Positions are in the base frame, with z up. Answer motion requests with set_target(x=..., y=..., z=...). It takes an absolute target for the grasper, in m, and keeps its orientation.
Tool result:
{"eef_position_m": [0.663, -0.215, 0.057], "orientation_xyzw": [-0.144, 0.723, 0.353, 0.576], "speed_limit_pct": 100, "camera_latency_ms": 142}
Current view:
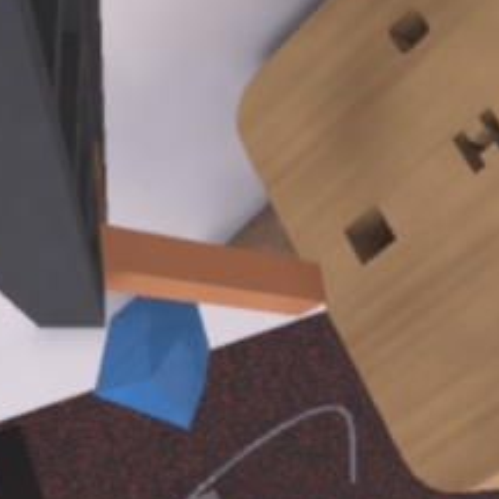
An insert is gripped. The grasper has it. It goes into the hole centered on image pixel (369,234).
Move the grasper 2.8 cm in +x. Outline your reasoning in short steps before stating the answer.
Now at [0.663, -0.215, 0.057]
Move by [0.028, 0.000, 0.000]
x: 0.663 + 0.028 = 0.691
y: -0.215 + 0.000 = -0.215
z: 0.057 + 0.000 = 0.057
Answer: set_target(x=0.691, y=-0.215, z=0.057)
